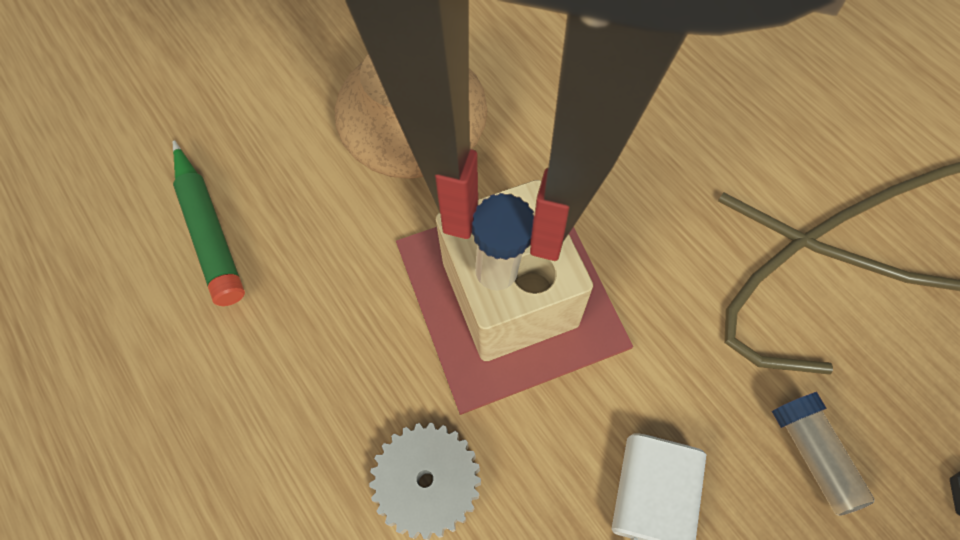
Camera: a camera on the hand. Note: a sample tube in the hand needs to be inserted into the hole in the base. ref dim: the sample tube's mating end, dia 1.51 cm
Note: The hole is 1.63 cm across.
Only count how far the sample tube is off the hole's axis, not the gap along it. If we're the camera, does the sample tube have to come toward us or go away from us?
away from us

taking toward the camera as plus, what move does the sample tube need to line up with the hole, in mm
-6.6 mm

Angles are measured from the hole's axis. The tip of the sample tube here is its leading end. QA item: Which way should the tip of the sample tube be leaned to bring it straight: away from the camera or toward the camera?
The tip should be leaned 4° toward the camera.

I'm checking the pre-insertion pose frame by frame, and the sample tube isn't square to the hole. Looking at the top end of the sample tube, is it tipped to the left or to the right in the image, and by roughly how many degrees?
To the right, about 3°

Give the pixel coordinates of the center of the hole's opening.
[534, 272]

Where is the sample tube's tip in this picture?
[496, 271]

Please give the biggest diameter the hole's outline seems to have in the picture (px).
43 px

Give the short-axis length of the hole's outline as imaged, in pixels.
39 px

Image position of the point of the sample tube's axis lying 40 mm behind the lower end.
[503, 225]

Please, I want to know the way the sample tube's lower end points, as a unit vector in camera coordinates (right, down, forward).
[-0.03, 0.34, 0.94]

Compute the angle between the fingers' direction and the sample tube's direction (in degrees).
6 degrees

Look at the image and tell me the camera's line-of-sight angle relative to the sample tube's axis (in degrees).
20 degrees

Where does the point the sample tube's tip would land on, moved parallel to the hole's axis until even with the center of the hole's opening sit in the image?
[496, 286]
